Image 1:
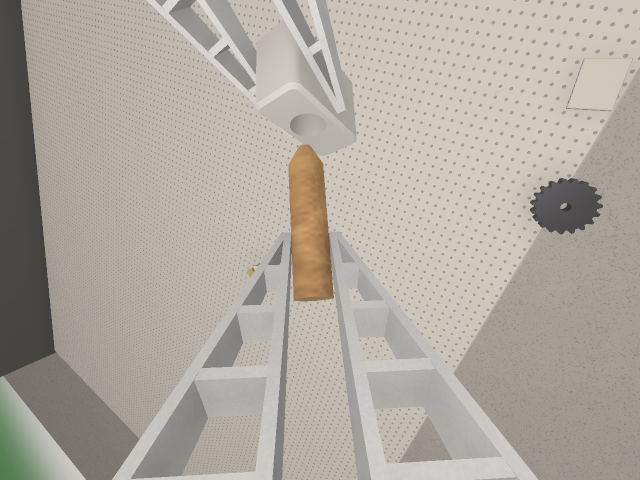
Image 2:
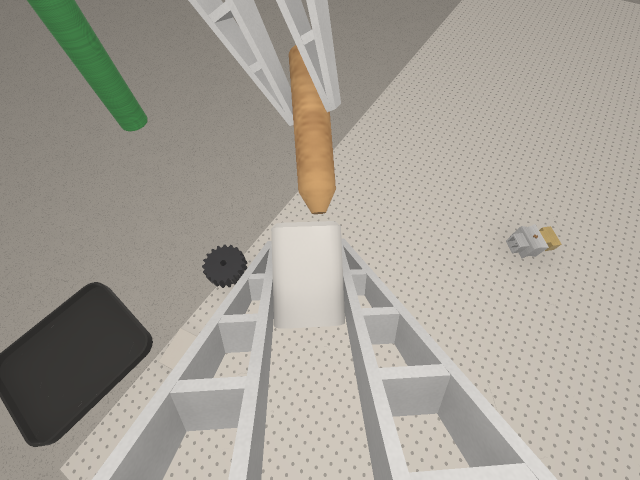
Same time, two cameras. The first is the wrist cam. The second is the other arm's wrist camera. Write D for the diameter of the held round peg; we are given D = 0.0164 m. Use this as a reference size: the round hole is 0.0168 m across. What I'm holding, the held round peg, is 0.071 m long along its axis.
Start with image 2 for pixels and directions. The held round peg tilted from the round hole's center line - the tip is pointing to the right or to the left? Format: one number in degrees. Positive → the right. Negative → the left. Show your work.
Tip at [318, 213]
50 mm back along its center line: [310, 101]
If it were straight, that would be at [314, 101]
The difference has a component of 3.9 px to the left
At about 2.25 px/mm, that's 3.9 / 2.25 = 1.7 mm
Its back end leans asin(1.7 / 50) = 2° that way, so its tip points to the right
=> +2
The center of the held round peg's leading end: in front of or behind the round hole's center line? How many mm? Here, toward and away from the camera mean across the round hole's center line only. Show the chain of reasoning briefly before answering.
Image 2: tip at [318, 213], round hole at [305, 228]
Image 1: tip at [304, 148], round hole at [307, 125]
Let g be the gap along the axis, d the offset away from image 2's camera, and s the offset to the right in image 2
s ≈ 6.0 mm
In image 2 it looks 6.2 mm out along the axis: 1.0 g - 0.1 d = 6.2
In image 1 it looks -1.9 mm across the axis (right is positive): 0.58 d - 0.81 s = -1.9
Solving: g = 6.7 mm, d = 5.1 mm
=> behind, 5.1 mm
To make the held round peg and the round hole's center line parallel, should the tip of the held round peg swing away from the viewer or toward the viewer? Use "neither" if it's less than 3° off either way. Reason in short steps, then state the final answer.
Tip at [318, 213]
50 mm back along its center line: [310, 101]
If it were straight, that would be at [314, 101]
The difference has a component of 0.0 px toward the viewer
At about 1.17 px/mm, that's 0.0 / 1.17 = 0.0 mm
Its back end leans asin(0.0 / 50) = 0° that way
=> neither
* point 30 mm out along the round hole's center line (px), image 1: [309, 185]
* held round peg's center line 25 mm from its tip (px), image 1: [307, 195]
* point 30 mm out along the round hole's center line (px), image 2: [302, 157]
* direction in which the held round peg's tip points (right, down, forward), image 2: [0.07, 1.00, -0.05]
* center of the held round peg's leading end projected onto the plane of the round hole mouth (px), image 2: [319, 228]
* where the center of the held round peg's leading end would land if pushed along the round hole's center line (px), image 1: [304, 135]
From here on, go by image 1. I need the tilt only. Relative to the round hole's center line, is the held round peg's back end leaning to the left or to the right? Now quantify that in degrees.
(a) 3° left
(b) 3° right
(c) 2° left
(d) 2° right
d
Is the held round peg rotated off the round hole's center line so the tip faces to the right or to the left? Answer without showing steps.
left
